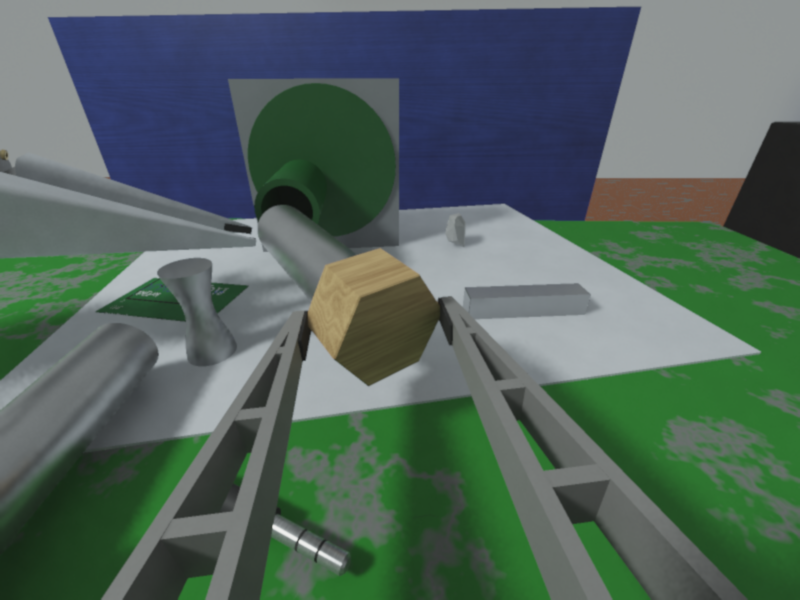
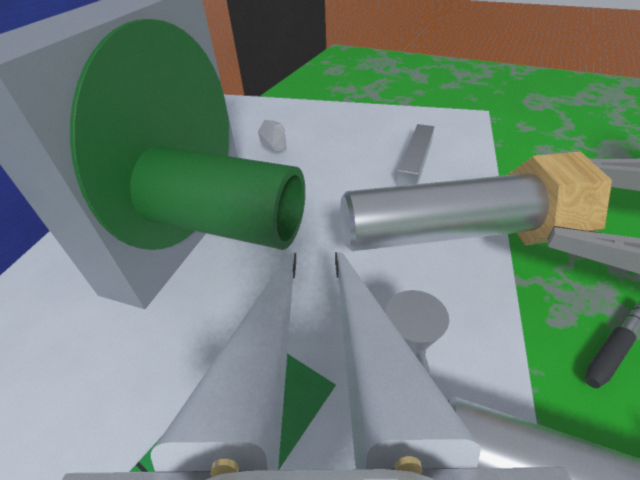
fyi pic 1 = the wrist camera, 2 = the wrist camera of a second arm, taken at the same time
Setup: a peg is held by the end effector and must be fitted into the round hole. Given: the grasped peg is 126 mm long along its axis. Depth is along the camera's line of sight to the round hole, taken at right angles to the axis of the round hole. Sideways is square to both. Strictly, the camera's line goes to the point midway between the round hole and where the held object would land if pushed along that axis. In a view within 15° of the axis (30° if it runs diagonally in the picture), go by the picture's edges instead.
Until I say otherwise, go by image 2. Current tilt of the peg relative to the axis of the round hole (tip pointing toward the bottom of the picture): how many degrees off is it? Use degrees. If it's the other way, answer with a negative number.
16
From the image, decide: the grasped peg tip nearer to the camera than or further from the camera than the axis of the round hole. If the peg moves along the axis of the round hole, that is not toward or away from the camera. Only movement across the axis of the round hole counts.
Further
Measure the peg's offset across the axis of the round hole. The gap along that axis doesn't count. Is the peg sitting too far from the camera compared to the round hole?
Yes
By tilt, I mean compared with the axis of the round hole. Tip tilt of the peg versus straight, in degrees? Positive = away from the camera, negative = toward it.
-23°
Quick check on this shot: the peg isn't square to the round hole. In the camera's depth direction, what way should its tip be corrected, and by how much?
Away from the camera, 23°
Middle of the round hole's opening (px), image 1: (287, 211)
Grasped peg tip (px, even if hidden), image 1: (281, 228)
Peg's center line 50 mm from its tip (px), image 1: (313, 258)
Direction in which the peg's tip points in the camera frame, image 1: [-0.55, -0.44, 0.71]
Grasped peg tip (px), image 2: (345, 221)
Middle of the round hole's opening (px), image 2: (290, 208)
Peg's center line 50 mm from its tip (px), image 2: (440, 211)
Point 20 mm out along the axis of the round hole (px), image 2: (327, 215)
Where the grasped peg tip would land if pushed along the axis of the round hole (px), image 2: (291, 211)
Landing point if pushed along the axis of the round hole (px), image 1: (289, 215)
